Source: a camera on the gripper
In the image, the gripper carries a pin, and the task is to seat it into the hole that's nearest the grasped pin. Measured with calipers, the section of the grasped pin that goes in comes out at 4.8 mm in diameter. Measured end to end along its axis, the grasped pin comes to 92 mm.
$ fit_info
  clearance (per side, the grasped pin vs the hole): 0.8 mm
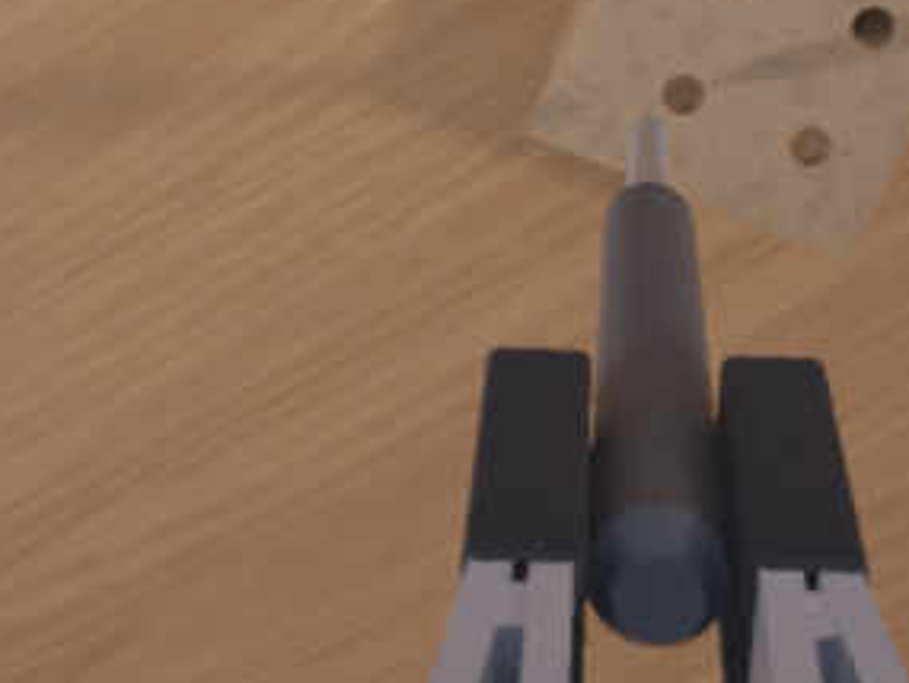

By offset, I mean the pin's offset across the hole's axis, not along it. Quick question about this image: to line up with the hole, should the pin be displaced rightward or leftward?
It should be displaced rightward.
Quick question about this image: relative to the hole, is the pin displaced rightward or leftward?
It's displaced leftward.
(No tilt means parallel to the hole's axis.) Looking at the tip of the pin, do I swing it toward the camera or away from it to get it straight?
Toward
